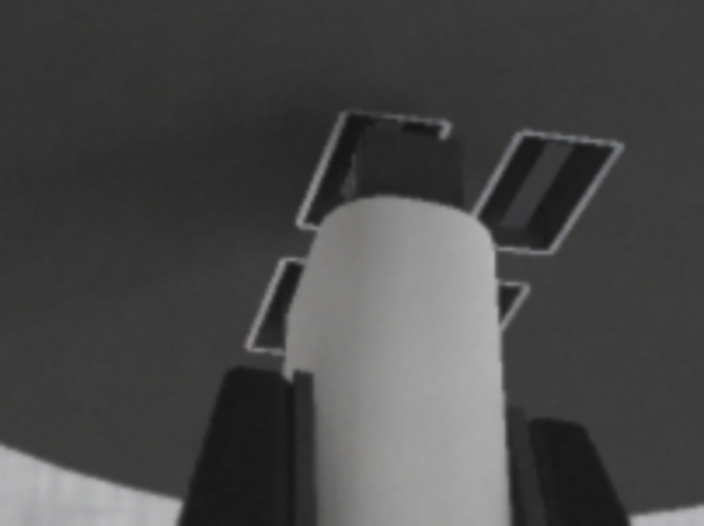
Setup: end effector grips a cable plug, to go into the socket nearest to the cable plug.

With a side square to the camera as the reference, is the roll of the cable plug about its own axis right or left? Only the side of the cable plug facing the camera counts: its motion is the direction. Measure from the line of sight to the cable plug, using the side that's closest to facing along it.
Right
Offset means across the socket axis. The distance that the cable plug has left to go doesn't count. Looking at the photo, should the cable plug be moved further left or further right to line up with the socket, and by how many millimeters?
Further left, 1.4 mm
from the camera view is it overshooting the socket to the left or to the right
to the right
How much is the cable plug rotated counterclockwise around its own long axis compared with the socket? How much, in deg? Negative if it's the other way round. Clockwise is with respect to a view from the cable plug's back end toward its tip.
1
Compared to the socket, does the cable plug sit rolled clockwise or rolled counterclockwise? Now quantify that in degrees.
Counterclockwise, 1 deg
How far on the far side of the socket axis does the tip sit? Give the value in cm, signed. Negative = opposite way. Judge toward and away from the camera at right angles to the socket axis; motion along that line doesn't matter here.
-0.37
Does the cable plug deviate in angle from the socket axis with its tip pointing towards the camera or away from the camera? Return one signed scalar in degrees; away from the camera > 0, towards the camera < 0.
5
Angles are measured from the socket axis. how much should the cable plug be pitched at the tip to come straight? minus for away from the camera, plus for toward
+5°
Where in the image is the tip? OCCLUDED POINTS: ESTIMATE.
[387, 196]
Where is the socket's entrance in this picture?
[370, 176]
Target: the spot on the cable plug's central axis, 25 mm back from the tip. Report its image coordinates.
[385, 510]
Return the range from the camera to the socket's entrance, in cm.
13.1 cm
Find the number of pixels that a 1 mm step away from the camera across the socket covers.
6.1
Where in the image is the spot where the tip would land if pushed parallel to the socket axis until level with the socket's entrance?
[384, 152]
